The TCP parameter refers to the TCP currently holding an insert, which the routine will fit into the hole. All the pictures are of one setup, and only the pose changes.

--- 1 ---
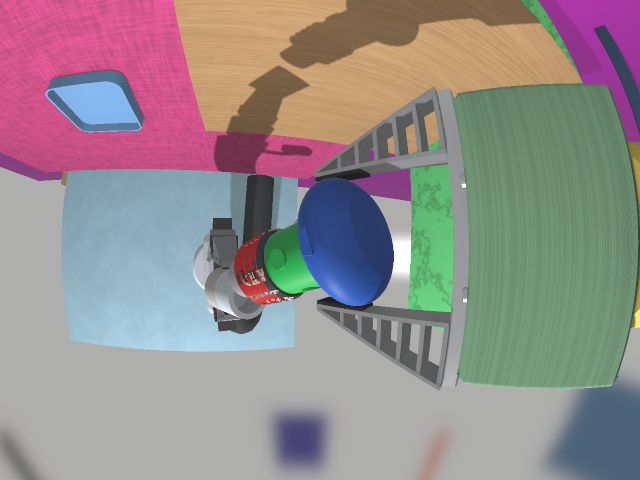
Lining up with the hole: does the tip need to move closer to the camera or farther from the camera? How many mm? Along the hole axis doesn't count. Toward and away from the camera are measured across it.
Farther, 15.6 mm

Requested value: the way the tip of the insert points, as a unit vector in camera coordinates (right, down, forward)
[-0.77, 0.30, 0.56]

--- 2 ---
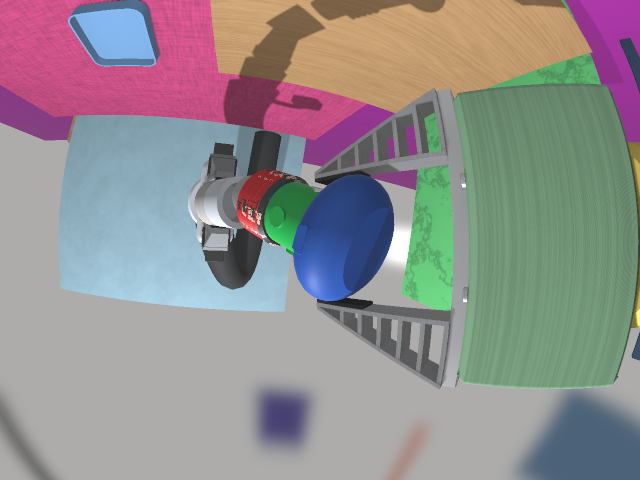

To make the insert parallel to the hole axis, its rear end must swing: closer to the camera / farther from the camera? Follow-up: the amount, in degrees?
Farther, 2°

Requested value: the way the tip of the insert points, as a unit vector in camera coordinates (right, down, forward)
[-0.73, -0.37, 0.58]

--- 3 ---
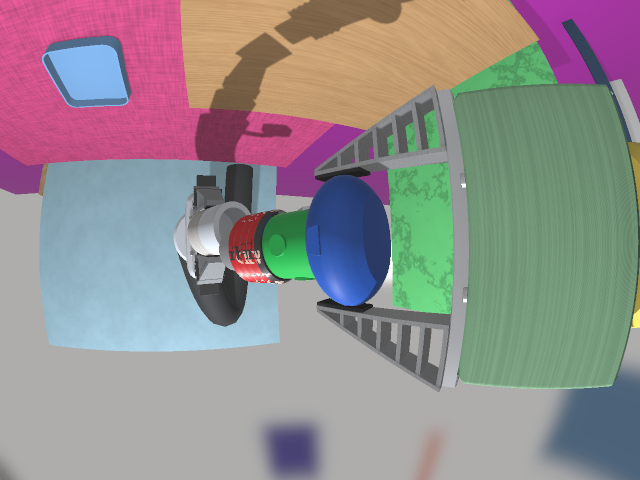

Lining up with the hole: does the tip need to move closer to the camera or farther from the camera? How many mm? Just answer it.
Farther, 8.6 mm

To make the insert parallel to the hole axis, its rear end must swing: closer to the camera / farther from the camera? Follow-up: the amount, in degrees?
Closer, 2°

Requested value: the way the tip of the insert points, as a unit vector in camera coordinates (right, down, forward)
[-0.85, 0.08, 0.52]

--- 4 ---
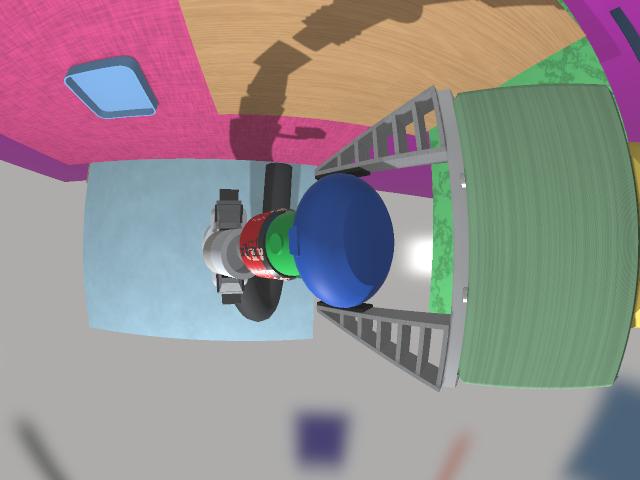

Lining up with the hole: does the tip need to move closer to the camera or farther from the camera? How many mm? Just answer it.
Closer, 0.9 mm

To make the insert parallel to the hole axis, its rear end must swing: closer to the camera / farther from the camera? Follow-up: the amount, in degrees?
0°

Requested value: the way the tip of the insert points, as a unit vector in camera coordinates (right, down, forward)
[-0.72, 0.05, 0.70]

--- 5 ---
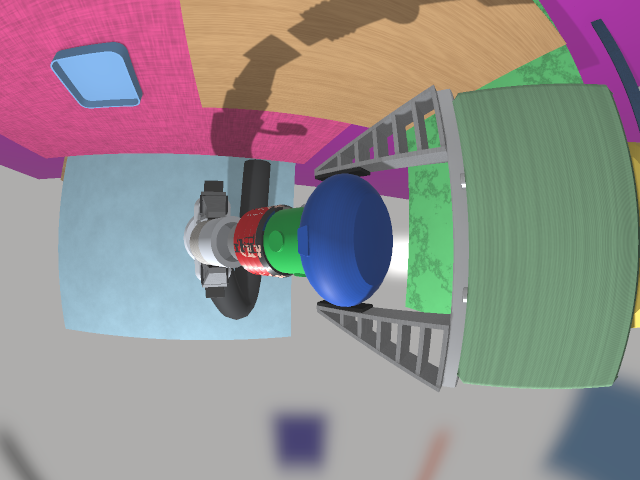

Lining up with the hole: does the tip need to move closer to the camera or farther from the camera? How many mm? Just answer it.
0.0 mm

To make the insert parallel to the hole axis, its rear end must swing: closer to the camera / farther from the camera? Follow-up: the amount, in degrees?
0°

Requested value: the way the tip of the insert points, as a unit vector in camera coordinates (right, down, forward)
[-0.79, 0.01, 0.61]

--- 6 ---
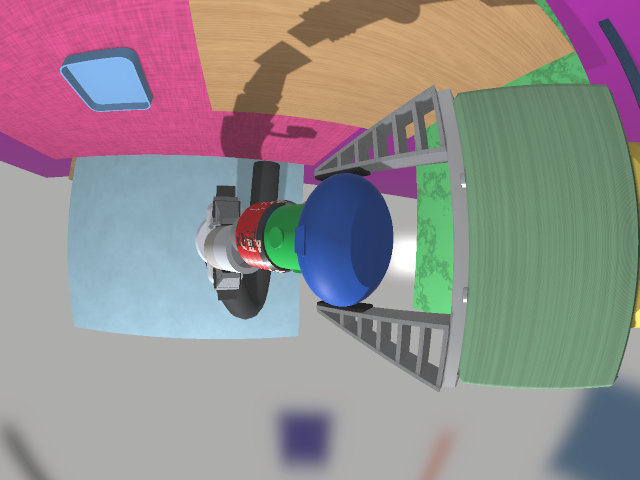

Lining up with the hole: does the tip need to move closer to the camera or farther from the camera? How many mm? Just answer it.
Farther, 8.0 mm

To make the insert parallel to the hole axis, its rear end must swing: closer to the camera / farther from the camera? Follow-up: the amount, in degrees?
0°

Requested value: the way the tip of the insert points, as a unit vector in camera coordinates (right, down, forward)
[-0.77, -0.05, 0.64]

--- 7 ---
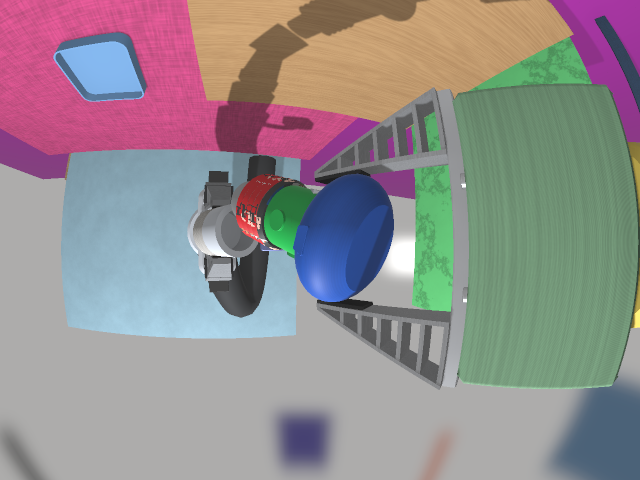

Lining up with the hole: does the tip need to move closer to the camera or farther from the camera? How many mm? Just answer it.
Closer, 5.9 mm

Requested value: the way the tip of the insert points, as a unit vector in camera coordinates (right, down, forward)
[-0.74, -0.32, 0.59]
